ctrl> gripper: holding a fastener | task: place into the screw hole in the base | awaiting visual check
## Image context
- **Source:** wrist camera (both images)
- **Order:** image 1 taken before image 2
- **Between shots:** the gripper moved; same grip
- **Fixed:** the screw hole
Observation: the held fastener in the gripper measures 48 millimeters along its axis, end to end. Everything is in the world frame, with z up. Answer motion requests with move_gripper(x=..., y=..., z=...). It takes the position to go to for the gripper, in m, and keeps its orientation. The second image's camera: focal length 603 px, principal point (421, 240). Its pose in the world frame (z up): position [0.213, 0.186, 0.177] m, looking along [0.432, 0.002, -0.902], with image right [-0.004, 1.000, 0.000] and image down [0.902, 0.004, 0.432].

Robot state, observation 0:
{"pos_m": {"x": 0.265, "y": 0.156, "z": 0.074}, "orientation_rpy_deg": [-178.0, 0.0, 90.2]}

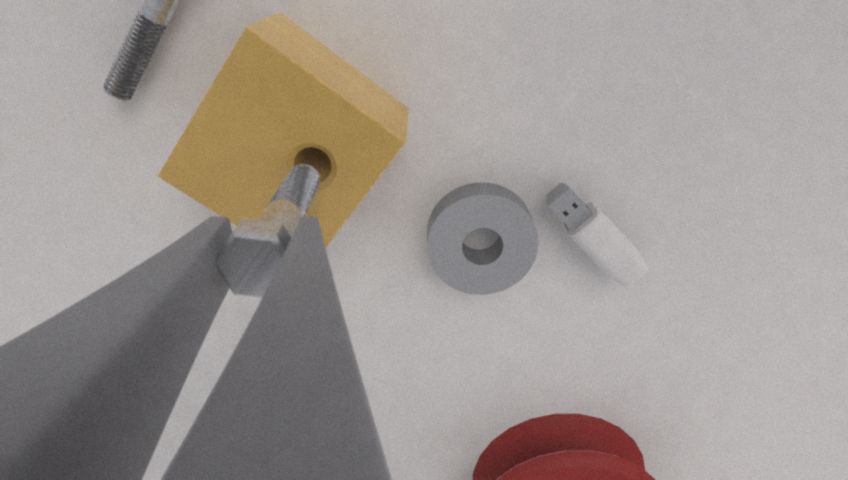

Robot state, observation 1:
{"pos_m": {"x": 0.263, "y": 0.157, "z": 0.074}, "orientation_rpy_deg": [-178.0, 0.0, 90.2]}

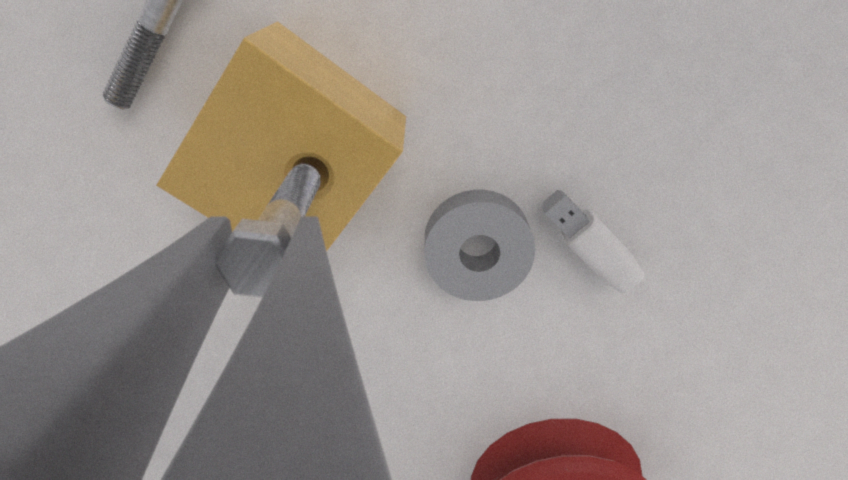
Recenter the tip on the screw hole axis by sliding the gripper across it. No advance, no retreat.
move_gripper(x=0.263, y=0.158, z=0.074)
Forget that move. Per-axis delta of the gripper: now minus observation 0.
{"x": -0.002, "y": 0.001, "z": 0.000}
